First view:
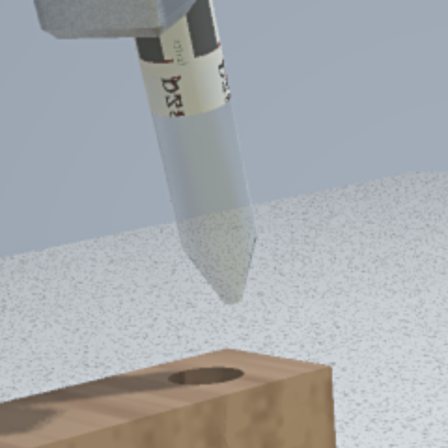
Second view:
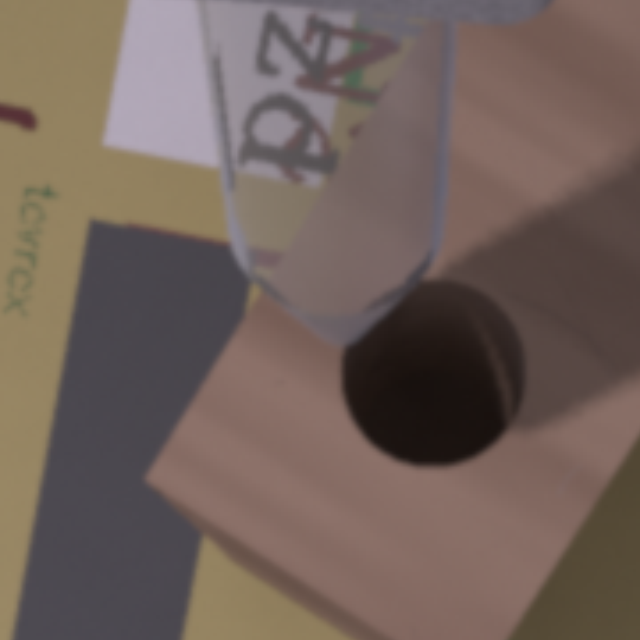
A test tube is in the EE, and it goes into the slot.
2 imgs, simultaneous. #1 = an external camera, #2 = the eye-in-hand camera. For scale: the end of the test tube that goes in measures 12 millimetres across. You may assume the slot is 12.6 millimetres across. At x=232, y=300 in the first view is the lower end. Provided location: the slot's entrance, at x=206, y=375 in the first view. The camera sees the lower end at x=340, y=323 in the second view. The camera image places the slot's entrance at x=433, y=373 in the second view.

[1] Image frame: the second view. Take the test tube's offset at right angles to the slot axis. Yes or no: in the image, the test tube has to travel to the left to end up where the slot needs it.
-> No

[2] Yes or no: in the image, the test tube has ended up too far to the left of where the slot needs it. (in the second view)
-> Yes

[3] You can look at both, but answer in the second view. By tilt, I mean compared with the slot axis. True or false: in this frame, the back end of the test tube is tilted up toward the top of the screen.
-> True

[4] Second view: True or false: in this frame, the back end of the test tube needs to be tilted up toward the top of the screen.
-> False

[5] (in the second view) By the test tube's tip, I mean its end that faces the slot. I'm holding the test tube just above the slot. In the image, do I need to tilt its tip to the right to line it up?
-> Yes

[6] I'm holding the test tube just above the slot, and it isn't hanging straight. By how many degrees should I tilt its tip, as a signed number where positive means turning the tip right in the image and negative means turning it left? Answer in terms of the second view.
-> 2°

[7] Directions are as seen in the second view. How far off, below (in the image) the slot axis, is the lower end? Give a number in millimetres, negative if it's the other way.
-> -0.5

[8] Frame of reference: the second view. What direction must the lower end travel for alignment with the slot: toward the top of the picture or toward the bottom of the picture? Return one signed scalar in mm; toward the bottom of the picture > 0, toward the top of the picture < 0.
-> 0.5
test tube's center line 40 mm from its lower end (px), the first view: x=181, y=62
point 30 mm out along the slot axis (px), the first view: x=191, y=195
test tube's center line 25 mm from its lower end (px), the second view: x=329, y=38
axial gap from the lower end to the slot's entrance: 12.8 mm
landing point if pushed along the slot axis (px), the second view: x=349, y=367
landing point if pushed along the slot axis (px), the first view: x=238, y=376

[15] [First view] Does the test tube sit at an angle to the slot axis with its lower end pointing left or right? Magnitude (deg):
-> right, 7°

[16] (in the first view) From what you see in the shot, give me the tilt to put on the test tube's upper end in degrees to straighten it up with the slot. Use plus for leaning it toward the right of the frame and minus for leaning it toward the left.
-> 7°
